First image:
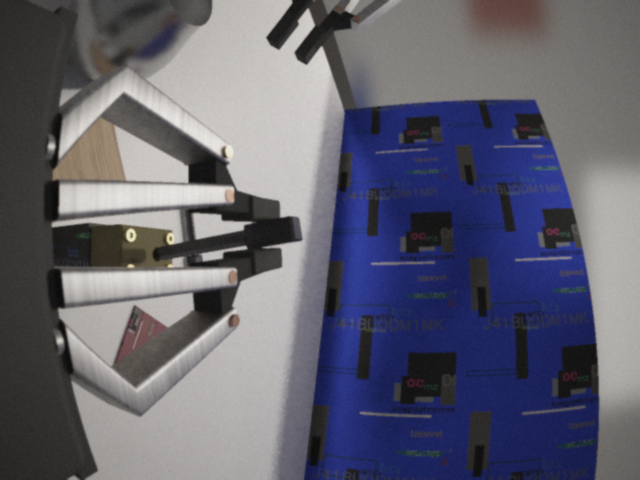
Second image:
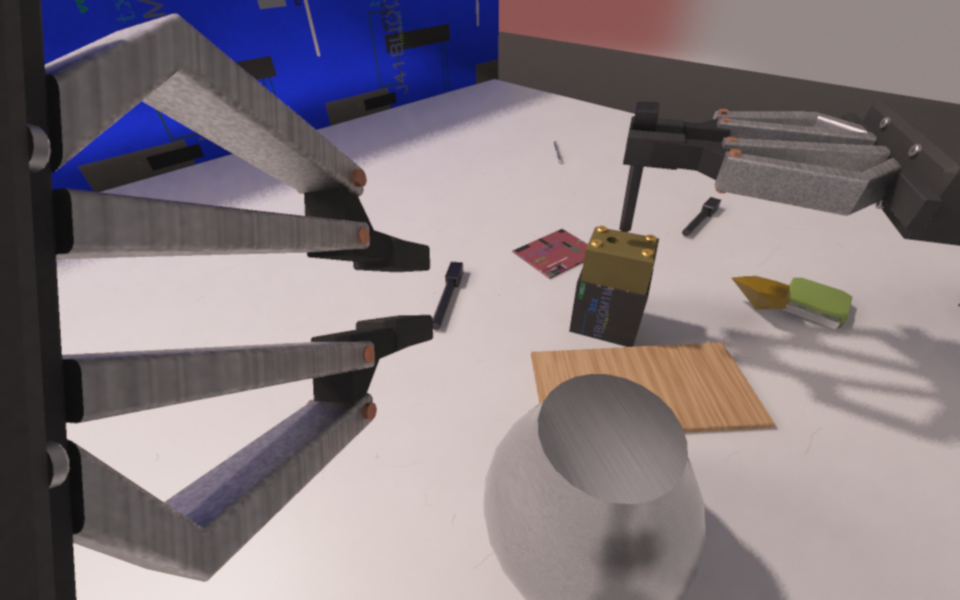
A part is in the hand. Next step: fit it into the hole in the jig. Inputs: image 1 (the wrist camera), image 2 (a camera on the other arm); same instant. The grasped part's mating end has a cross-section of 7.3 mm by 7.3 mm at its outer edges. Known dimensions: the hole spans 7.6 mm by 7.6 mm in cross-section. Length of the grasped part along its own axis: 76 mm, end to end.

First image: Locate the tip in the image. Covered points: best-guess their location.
(163, 253)
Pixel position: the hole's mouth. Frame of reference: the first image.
(157, 254)
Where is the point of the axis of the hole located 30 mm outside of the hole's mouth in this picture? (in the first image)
(199, 254)
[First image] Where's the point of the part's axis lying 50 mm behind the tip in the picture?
(244, 238)
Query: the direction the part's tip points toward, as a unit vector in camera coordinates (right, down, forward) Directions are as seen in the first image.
[-0.95, 0.16, 0.27]
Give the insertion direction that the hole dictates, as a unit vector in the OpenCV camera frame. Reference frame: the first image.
[-0.95, 0.03, 0.30]
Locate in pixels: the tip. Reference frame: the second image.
(625, 228)
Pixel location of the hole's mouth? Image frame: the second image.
(613, 239)
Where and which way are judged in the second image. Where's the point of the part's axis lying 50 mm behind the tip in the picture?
(639, 154)
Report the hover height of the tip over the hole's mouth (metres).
0.0100 m
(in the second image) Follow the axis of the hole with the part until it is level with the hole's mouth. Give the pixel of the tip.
(622, 241)
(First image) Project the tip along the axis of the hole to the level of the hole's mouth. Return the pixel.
(150, 253)
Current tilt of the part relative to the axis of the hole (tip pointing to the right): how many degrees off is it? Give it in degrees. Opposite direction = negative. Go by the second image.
2
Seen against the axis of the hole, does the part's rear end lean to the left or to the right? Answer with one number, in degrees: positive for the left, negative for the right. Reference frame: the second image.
2
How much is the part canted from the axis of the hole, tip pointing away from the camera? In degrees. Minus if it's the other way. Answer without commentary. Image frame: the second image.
7
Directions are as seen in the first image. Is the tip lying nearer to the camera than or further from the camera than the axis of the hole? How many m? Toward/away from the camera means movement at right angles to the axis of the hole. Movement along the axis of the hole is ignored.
Nearer, 0.0057 m
